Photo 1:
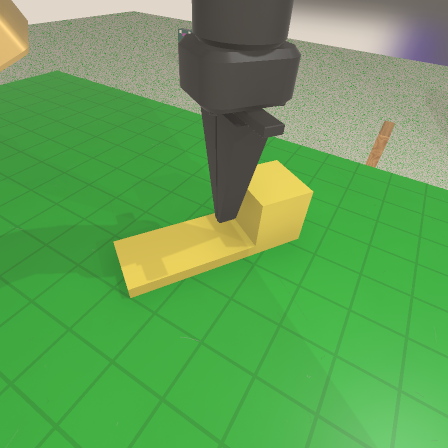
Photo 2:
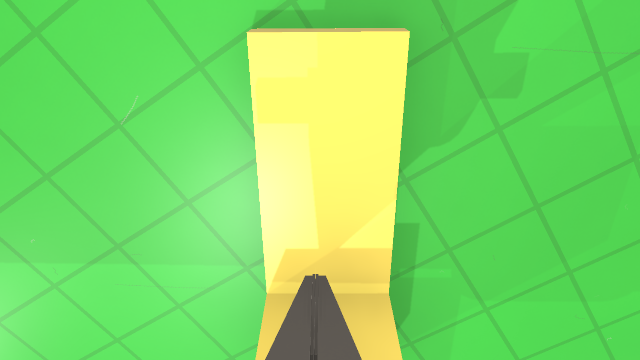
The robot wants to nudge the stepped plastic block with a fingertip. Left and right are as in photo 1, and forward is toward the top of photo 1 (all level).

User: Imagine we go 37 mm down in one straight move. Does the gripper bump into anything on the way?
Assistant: Yes
